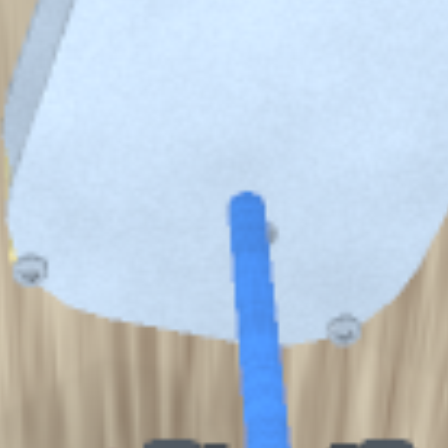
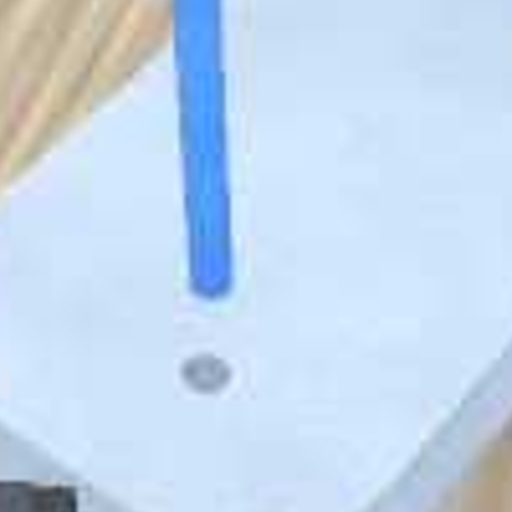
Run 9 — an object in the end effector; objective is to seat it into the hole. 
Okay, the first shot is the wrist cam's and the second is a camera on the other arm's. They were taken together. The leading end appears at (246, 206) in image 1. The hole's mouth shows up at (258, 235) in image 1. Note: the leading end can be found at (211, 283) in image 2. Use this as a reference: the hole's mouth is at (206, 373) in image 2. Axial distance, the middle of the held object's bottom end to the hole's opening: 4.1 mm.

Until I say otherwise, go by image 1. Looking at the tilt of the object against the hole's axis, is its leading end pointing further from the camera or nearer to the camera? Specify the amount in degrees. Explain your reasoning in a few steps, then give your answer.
Leading end at (246, 206)
30 mm back along its center line: (262, 383)
If it were straight, that would be at (288, 382)
The difference has a component of 4.7 px nearer to the camera
At about 7.03 px/mm, that's 4.7 / 7.03 = 0.7 mm
Its rear end leans asin(0.7 / 30) = 1° that way, so its leading end points further from the camera
Answer: Further, 1°
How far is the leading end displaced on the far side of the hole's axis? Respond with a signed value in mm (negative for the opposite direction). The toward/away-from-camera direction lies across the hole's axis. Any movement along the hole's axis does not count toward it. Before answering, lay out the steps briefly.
Image 1: leading end at (246, 206), hole at (258, 235)
Image 2: leading end at (211, 283), hole at (206, 373)
Let g be the gap along the axis, d the offset away from image 1's camera, and s the offset to the right in image 1
s ≈ -0.6 mm
In image 1 it looks -3.6 mm out along the axis: 0.63 g + 0.77 d = -3.6
In image 2 it looks 8.9 mm out along the axis: 0.6 g - 0.8 d - 0.04 s = 8.9
Solving: g = 4.1 mm, d = -8.0 mm
Answer: -8.0
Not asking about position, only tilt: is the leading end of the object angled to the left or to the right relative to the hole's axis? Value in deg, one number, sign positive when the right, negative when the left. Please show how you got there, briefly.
Leading end at (246, 206)
30 mm back along its center line: (262, 383)
If it were straight, that would be at (288, 382)
The difference has a component of 25.0 px to the left
At about 9.75 px/mm, that's 25.0 / 9.75 = 2.6 mm
Its rear end leans asin(2.6 / 30) = 5° that way, so its leading end points to the right
Answer: 5
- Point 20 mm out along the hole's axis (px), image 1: (284, 345)
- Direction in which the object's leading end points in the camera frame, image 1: [0.00, -0.59, 0.81]
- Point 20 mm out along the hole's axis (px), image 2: (216, 242)
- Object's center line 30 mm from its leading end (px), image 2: (199, 64)
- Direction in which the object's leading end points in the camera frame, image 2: [0.02, 0.70, 0.72]
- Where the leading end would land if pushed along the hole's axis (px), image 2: (209, 309)
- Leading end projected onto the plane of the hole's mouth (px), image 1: (241, 185)
